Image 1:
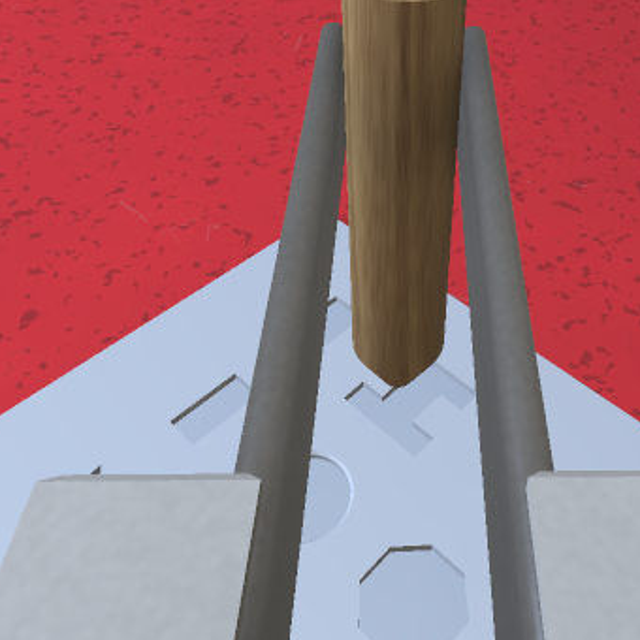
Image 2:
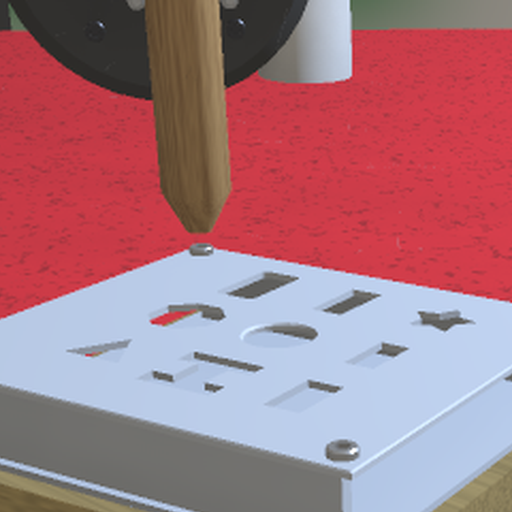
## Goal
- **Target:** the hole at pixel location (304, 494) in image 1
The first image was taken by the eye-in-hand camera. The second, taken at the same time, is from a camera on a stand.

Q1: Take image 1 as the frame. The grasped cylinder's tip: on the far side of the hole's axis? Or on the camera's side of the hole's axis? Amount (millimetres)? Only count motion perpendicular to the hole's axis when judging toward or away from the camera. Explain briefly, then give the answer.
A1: Image 1: tip at (397, 374), hole at (304, 494)
Image 2: tip at (199, 230), hole at (279, 334)
Let g be the gap along the axis, d the offset away from image 1's camera, and s the offset to the right in image 1
s ≈ 16.4 mm
In image 1 it looks 14.9 mm out along the axis: 0.51 g + 0.85 d - 0.09 s = 14.9
In image 2 it looks 22.3 mm out along the axis: 0.94 g - 0.32 d - 0.07 s = 22.3
Solving: g = 26.2 mm, d = 3.6 mm
So: 3.6 mm to the far side
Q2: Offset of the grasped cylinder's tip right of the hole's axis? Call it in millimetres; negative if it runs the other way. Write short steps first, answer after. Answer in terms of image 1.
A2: Tip at (397, 374), hole at (304, 494)
Gap along the axis ≈ 26.0 mm
Pushed straight in, it lands at (396, 466)
Its miss has a component of 93.1 px right
Scale that way ≈ 5.66 px/mm
Offset = 93.1 / 5.66 = 16.4 mm
So: 16.4
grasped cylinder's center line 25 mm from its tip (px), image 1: (399, 263)
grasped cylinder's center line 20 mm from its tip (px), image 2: (191, 134)
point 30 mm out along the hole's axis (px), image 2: (271, 202)
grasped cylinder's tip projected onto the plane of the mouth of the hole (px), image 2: (208, 347)
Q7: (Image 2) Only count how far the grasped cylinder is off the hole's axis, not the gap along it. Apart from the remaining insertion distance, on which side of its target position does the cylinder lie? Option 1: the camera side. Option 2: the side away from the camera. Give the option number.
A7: 1
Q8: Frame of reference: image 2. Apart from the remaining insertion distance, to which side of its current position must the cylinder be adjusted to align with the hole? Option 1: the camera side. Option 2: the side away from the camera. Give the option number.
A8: 2
